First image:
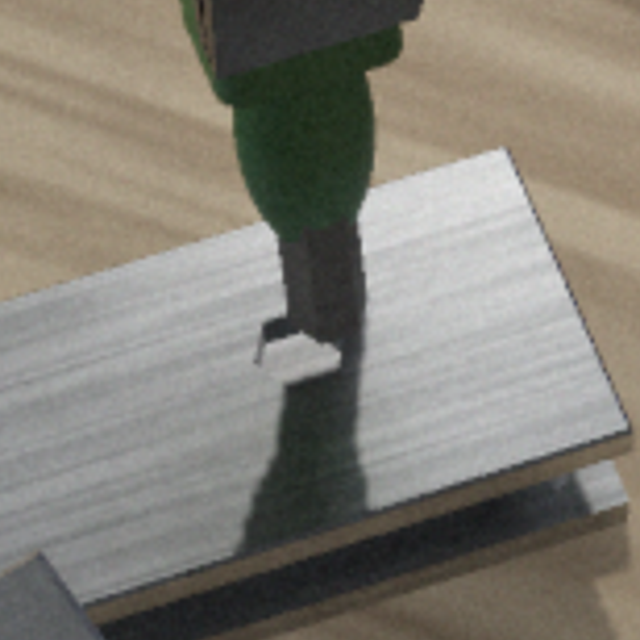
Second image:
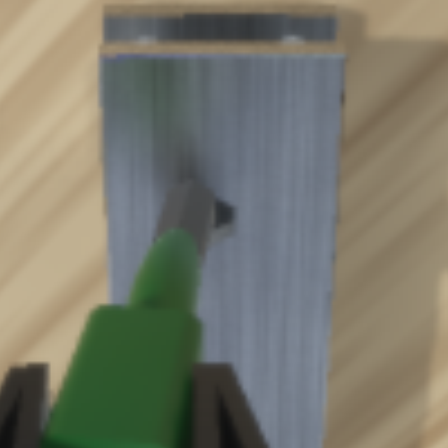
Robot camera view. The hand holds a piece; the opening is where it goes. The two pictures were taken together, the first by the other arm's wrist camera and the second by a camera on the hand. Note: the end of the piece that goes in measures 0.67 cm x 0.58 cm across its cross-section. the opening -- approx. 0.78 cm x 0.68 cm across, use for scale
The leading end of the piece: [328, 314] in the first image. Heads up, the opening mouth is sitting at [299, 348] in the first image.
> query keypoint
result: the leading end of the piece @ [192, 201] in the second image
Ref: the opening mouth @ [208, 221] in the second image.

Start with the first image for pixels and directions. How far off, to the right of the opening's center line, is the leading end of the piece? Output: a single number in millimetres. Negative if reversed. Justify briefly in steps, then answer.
Tip at [328, 314], opening at [299, 348]
Gap along the axis ≈ 0.6 mm
Pushed straight in, it lands at [329, 317]
Its miss has a component of 31.8 px to the right
Scale that way ≈ 12.37 px/mm
Offset = 31.8 / 12.37 = 2.6 mm
=> 2.6
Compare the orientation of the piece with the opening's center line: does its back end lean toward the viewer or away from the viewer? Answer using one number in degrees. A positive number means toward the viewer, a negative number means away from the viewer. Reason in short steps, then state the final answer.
Tip at [328, 314]
20 mm back along its center line: [307, 150]
If it were straight, that would be at [320, 179]
The difference has a component of 31.6 px away from the viewer
At about 11.02 px/mm, that's 31.6 / 11.02 = 2.9 mm
Its back end leans asin(2.9 / 20) = 8° that way, so its tip points toward the viewer
=> -8
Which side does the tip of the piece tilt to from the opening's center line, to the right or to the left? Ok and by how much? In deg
Right, 2°
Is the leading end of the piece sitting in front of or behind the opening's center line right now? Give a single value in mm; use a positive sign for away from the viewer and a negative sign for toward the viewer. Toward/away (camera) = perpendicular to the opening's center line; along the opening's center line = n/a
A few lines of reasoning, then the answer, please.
The first image: tip at [328, 314], opening at [299, 348]
The second image: tip at [192, 201], opening at [208, 221]
Let g be the gap along the axis, d the offset away from the first image's camera, and s the offset to the right in the first image
s ≈ 2.6 mm
In the first image it looks 2.6 mm out along the axis: 0.5 g + 0.86 d - 0.01 s = 2.6
In the second image it looks -2.5 mm out along the axis: 0.52 g - 0.24 d - 0.82 s = -2.5
Solving: g = 0.6 mm, d = 2.7 mm
=> 2.7
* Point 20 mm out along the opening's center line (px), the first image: [289, 215]
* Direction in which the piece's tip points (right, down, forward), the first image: [0.09, 0.68, 0.73]
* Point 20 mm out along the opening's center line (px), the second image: [210, 314]
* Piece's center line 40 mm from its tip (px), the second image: [135, 403]
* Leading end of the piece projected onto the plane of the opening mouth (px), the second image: [192, 199]
